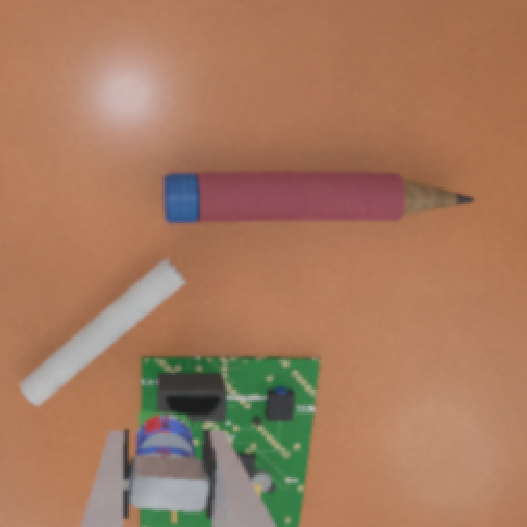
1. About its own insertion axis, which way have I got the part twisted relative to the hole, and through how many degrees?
Clockwise, through 5 degrees.

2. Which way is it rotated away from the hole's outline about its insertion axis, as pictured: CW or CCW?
CW

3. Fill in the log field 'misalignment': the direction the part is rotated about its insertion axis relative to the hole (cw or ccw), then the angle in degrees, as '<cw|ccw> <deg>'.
cw 5

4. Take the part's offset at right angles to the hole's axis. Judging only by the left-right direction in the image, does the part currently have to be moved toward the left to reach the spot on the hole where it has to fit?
No

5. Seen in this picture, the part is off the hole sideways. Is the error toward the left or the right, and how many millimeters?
Toward the left, 10.1 mm
